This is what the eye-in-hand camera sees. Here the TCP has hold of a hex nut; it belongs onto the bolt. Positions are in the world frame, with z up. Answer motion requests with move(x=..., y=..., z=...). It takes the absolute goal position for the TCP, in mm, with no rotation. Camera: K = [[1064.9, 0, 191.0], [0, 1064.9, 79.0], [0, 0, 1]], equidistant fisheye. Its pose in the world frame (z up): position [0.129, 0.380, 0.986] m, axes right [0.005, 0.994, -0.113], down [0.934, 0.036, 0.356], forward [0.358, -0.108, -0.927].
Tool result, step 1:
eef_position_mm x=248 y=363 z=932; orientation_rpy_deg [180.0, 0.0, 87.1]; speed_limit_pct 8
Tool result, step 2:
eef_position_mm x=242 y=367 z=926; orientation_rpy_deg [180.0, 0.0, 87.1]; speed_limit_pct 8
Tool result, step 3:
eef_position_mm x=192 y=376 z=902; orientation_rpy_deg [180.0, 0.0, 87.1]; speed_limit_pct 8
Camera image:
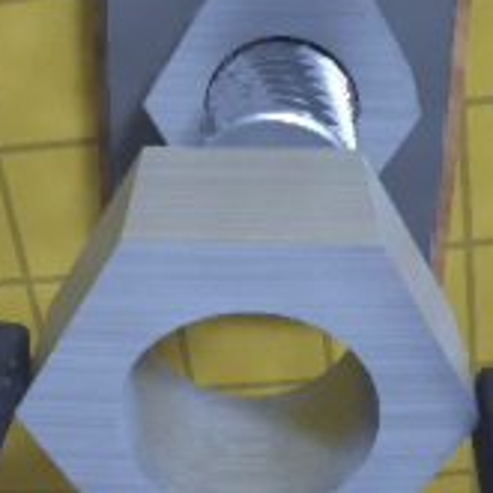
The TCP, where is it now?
x=192 y=376 z=902

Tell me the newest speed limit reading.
8%

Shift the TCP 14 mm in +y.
move(x=192, y=390, z=902)
